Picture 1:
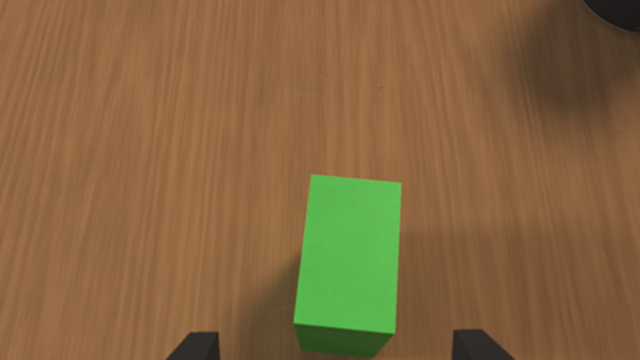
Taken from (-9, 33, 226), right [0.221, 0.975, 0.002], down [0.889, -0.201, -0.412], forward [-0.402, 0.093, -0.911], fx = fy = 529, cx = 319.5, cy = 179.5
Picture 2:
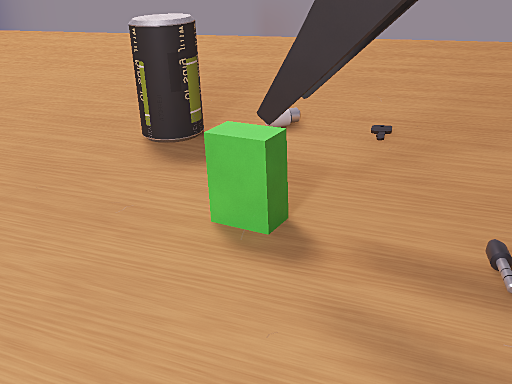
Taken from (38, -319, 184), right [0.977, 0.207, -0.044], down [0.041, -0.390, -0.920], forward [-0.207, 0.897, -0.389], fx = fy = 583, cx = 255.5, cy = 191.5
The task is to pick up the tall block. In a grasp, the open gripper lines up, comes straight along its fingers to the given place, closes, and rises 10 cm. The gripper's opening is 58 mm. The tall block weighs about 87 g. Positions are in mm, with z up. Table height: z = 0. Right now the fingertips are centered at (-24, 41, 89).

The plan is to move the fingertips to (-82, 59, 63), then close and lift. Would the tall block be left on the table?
No
